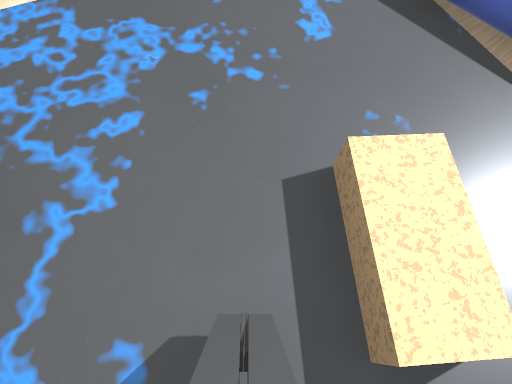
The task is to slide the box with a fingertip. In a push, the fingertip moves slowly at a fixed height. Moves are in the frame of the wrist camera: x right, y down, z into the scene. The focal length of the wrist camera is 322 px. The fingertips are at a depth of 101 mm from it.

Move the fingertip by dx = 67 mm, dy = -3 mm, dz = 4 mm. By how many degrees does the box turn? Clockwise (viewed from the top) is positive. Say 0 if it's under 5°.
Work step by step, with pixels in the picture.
The push goes from [244, 322] to [449, 306].
In the picture, it goes mostly right.
The center of mass is at [409, 240].
The push's line passes below the center of mass.
Pushing right, below the center of mass, turns it counterclockwise.
Answer: -38

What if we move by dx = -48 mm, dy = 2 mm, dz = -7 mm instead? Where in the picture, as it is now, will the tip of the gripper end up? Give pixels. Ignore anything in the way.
[78, 339]

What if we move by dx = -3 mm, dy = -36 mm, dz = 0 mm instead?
[234, 208]
